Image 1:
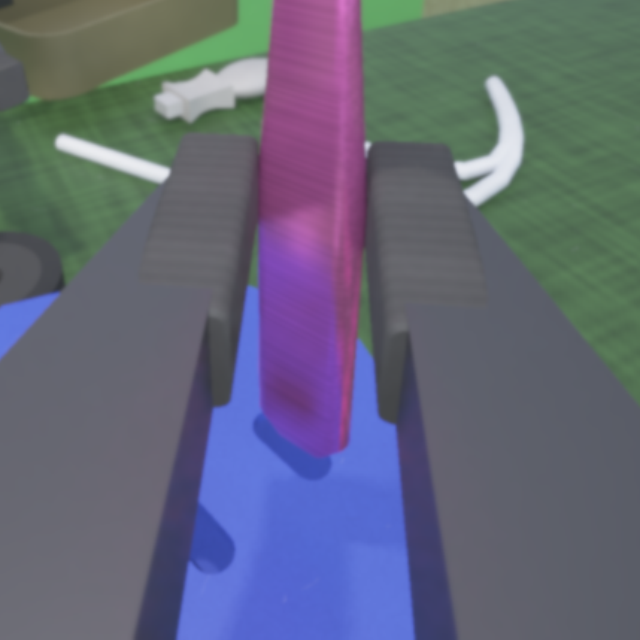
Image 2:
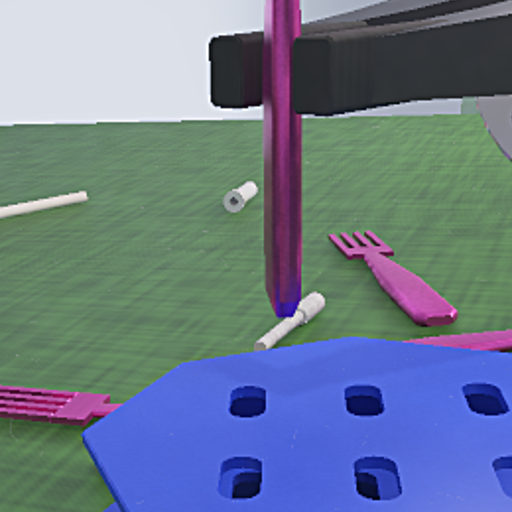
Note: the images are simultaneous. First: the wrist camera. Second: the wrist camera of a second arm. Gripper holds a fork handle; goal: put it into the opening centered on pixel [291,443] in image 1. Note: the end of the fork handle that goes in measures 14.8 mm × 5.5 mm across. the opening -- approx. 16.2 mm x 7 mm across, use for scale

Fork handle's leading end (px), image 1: [303, 438]
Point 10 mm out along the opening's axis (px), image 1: [292, 403]
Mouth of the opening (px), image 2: [247, 401]
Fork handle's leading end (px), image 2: [282, 311]
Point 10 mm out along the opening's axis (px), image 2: [247, 352]
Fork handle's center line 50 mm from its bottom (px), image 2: [282, 33]
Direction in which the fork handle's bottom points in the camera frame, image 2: [0.08, 0.89, 0.44]
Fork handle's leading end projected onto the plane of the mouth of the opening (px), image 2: [282, 385]
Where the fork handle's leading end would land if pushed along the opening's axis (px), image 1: [300, 502]

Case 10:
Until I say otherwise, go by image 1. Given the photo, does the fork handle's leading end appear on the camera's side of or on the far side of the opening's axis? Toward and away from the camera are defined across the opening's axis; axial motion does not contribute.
Camera's side

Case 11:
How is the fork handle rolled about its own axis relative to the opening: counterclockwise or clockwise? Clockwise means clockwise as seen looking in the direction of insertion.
Counterclockwise

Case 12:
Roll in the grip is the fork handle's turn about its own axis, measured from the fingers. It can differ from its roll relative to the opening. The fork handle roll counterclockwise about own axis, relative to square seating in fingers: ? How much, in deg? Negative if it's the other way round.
-31.2

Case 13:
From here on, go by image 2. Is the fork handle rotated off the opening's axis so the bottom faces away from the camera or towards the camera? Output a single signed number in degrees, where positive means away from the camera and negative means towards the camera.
0.5
